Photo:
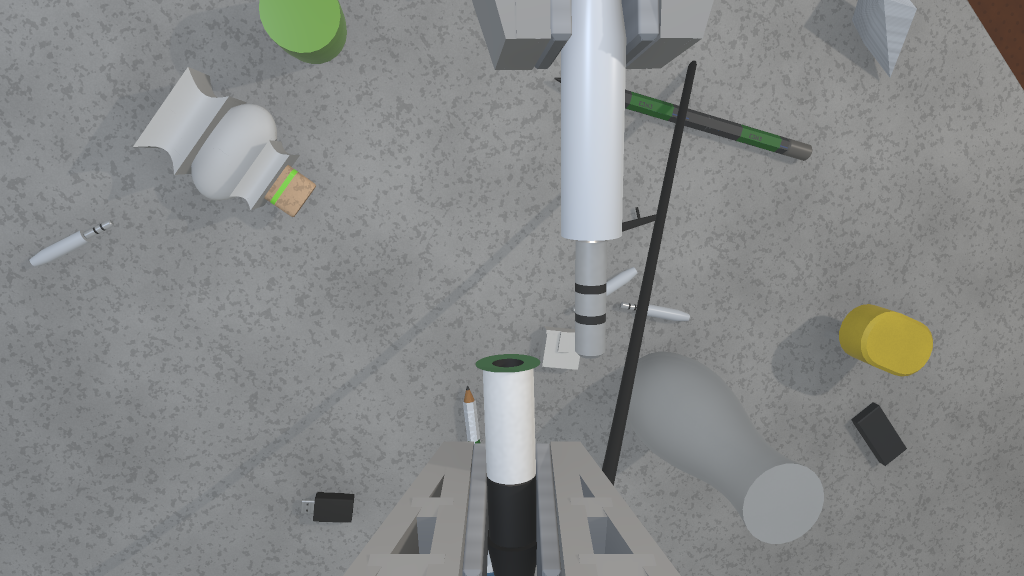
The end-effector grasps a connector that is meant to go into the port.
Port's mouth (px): (507, 363)
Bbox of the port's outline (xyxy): [492, 358, 523, 367]
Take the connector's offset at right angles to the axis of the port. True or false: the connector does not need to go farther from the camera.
False
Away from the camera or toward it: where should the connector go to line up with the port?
Away from it
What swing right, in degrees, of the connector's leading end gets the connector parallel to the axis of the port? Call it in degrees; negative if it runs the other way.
1
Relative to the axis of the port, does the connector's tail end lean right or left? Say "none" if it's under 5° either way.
none
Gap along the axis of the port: 3 mm
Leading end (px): (590, 354)
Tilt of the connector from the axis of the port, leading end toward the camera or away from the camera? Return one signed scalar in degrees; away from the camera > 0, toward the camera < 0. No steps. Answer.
5
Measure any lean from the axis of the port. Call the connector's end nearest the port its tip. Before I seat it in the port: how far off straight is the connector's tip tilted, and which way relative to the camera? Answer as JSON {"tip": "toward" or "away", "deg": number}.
{"tip": "away", "deg": 5}
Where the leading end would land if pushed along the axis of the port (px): (590, 379)
